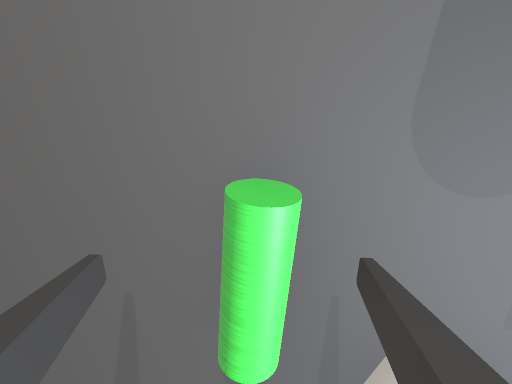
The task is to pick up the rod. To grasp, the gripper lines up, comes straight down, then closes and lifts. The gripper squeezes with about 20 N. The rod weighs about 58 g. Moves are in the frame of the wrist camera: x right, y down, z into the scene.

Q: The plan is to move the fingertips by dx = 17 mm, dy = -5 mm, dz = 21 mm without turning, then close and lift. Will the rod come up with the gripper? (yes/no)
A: yes

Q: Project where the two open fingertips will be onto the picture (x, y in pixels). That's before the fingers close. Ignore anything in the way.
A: (163, 243) and (378, 246)
